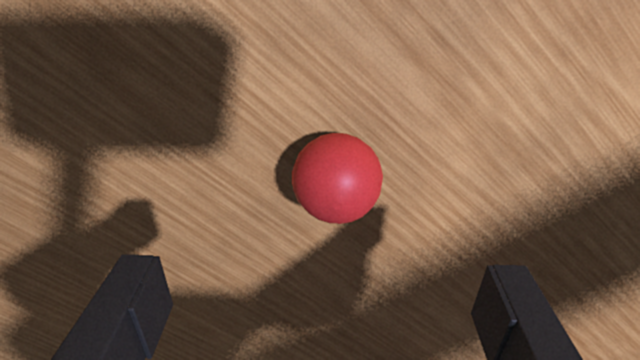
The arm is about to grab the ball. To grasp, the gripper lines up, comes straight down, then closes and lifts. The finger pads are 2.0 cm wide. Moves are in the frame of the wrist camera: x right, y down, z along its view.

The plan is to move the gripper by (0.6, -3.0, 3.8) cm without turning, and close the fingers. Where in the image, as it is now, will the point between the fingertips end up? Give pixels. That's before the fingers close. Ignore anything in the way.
(338, 180)

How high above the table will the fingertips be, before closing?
1.9 cm

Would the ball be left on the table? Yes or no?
No

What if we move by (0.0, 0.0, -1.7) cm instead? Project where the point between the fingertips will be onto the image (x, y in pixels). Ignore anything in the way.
(322, 303)

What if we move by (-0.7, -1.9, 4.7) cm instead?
(304, 206)
